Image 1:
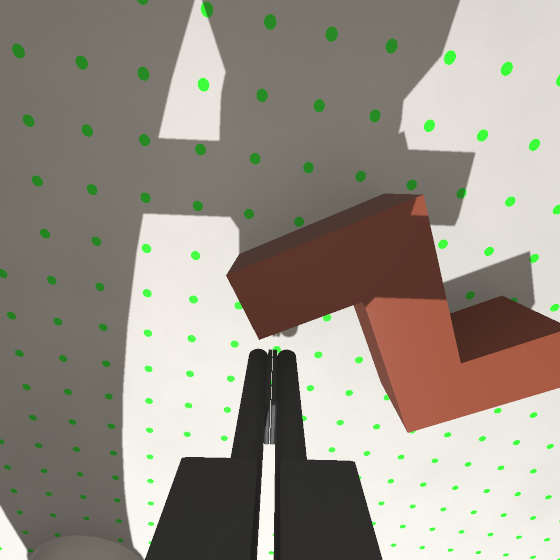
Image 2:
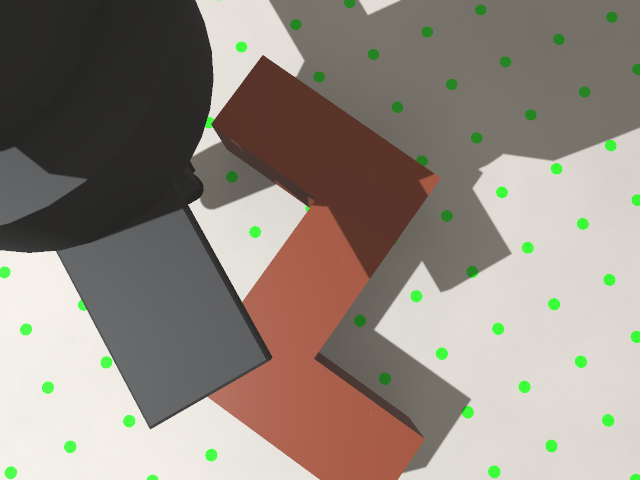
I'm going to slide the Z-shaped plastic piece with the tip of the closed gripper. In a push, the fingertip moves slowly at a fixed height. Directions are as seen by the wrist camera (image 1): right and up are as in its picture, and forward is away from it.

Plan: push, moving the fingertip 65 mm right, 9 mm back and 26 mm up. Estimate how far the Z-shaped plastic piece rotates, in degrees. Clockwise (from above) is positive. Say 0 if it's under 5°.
0
